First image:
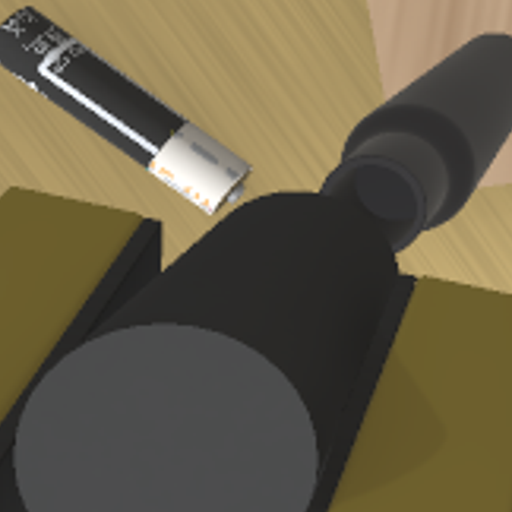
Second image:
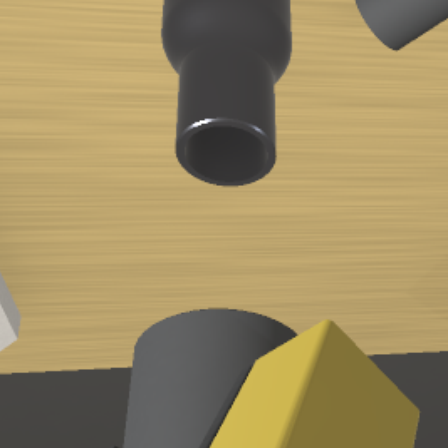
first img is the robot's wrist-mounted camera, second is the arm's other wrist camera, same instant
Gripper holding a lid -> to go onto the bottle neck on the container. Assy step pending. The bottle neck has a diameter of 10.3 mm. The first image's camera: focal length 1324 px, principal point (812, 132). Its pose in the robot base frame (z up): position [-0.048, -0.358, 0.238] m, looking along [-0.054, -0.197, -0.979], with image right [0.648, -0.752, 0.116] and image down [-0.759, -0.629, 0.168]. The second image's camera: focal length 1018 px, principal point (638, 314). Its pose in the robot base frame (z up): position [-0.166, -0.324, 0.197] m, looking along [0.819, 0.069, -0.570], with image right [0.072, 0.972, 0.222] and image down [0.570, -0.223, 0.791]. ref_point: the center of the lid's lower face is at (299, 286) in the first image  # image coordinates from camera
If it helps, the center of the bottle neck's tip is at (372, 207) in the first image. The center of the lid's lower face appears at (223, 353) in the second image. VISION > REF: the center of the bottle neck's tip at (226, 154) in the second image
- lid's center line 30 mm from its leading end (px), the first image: (179, 446)
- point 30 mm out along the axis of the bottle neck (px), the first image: (287, 297)
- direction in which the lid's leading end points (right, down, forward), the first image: [-0.16, -0.18, 0.97]
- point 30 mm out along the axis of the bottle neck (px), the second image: (223, 380)
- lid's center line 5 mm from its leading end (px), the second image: (221, 399)
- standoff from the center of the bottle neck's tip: 26.9 mm
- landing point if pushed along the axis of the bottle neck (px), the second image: (226, 154)
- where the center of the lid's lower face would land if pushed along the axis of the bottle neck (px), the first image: (372, 207)
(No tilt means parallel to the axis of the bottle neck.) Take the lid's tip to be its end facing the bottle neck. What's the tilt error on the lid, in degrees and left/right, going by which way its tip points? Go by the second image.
2° right
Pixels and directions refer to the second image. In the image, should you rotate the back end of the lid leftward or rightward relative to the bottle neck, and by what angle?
Rightward, 2°
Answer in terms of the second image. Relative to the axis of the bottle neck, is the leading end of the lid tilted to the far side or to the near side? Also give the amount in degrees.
near side, 2°
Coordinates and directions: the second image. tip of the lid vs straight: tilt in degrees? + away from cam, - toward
-2°
